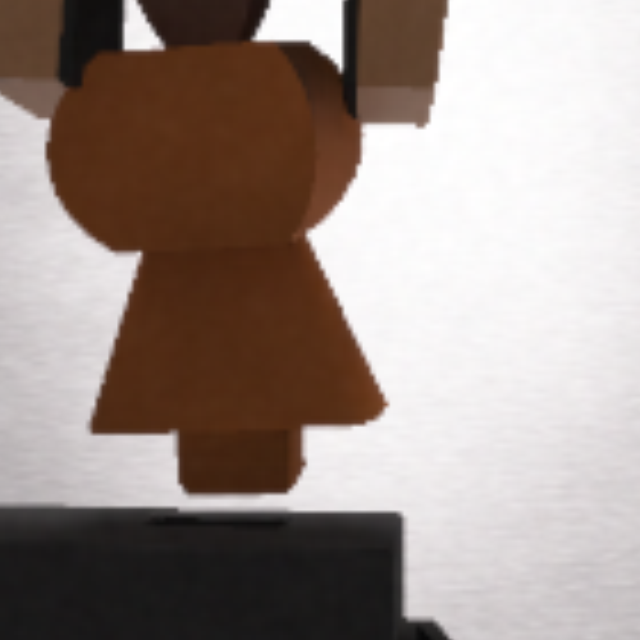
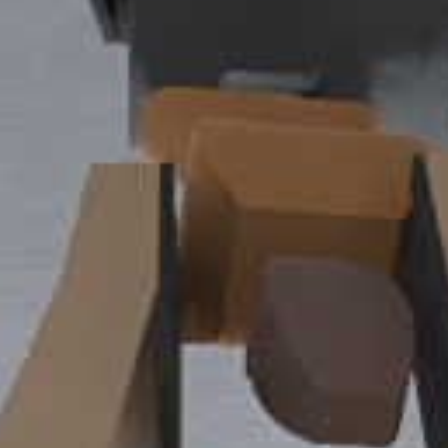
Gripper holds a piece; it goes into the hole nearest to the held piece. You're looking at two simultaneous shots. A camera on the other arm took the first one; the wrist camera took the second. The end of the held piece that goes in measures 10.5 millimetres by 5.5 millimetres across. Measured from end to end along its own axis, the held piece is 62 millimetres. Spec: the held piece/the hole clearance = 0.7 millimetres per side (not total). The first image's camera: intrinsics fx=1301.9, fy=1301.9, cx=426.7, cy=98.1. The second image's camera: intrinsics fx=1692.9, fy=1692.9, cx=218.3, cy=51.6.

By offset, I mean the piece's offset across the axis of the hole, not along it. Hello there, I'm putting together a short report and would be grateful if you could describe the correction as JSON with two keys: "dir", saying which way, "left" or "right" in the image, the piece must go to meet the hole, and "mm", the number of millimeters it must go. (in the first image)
{"dir": "left", "mm": 2}
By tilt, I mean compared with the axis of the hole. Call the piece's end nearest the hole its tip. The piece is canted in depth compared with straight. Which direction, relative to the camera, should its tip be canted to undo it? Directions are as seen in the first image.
Toward the camera
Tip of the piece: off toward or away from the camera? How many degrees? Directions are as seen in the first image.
Away, 11°
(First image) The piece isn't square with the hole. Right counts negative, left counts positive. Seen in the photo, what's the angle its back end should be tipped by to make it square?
-7°
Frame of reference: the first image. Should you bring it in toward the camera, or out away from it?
Out away from it
